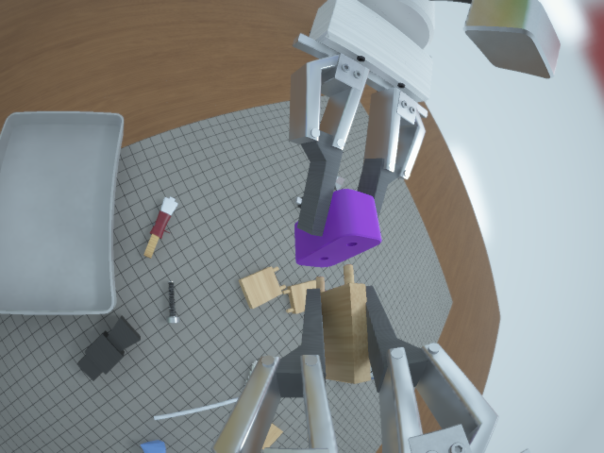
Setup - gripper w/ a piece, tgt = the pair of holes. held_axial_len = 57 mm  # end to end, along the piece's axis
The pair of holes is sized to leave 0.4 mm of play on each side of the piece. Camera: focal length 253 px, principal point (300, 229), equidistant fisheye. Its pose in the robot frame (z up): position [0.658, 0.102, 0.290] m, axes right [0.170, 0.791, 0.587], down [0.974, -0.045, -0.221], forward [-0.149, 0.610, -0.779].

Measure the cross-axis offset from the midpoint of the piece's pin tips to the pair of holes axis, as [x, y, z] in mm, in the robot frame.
[0.8, 3.5, 1.0]

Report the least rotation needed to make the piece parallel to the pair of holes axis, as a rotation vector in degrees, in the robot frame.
[0, 0, 2]

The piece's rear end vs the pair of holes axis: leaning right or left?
Left

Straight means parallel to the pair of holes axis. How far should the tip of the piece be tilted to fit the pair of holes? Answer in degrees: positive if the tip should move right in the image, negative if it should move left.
-2°

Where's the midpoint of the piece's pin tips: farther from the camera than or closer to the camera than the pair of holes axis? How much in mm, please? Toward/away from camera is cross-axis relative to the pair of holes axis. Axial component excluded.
Closer, 2 mm

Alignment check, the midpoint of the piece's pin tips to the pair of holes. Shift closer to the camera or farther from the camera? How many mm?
Farther, 2 mm

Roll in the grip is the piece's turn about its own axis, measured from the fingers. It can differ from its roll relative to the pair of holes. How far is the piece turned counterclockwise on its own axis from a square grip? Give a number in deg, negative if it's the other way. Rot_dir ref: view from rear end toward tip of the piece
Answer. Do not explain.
-31

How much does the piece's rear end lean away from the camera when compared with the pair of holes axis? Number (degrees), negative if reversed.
-1
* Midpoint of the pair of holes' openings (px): (337, 252)
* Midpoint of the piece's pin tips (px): (332, 271)
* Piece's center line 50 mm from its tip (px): (336, 366)
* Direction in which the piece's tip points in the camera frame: [-0.01, -0.91, 0.42]
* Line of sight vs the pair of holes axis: 72°
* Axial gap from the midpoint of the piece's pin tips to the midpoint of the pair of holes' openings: 11 mm
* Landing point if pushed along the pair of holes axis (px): (331, 251)
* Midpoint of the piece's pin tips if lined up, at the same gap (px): (339, 271)
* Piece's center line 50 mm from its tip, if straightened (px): (339, 365)
